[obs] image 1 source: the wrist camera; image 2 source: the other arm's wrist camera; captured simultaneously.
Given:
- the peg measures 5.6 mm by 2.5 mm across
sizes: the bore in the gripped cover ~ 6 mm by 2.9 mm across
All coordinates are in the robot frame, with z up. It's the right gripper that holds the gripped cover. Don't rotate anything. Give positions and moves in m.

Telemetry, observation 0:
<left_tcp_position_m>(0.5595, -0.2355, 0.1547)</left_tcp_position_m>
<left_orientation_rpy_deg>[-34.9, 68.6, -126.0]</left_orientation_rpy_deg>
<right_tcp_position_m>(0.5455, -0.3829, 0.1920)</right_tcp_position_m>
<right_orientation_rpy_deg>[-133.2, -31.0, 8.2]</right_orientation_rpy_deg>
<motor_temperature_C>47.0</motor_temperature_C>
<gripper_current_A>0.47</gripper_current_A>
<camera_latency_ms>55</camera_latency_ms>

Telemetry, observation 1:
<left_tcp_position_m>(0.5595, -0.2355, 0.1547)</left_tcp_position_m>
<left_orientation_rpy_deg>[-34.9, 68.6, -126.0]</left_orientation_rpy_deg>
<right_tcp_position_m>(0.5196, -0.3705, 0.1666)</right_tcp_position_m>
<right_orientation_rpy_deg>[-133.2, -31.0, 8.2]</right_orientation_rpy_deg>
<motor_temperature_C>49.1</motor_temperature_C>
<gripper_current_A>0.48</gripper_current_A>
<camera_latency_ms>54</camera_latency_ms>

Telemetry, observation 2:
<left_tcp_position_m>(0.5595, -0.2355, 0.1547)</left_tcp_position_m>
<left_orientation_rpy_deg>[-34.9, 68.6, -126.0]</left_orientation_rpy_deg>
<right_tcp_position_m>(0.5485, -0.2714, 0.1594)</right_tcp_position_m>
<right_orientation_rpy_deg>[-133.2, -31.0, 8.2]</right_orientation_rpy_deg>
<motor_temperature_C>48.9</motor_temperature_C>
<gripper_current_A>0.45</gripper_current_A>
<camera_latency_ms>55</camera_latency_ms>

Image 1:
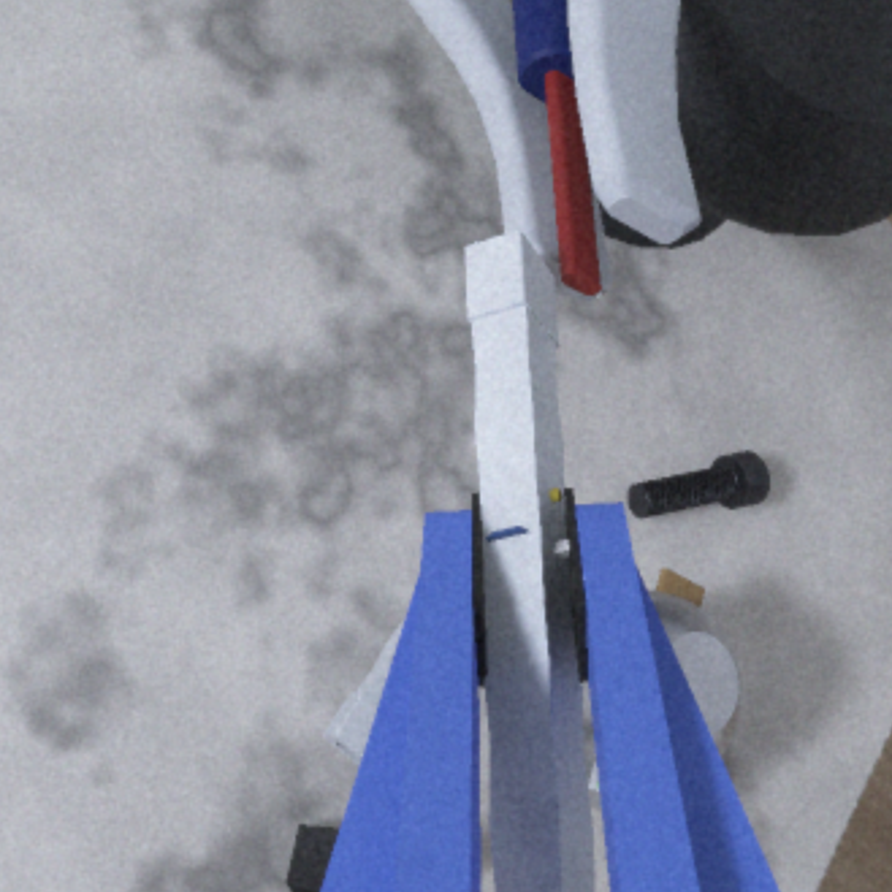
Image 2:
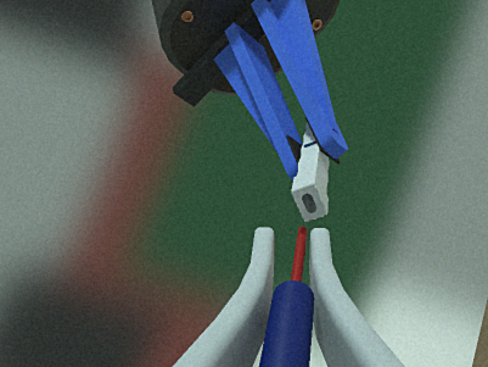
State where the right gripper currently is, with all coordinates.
(0.5485, -0.2714, 0.1594)
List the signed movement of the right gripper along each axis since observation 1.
(0.0289, 0.0991, -0.0072)
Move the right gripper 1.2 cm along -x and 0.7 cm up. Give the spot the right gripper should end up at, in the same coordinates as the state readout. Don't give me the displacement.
(0.5365, -0.2714, 0.1664)
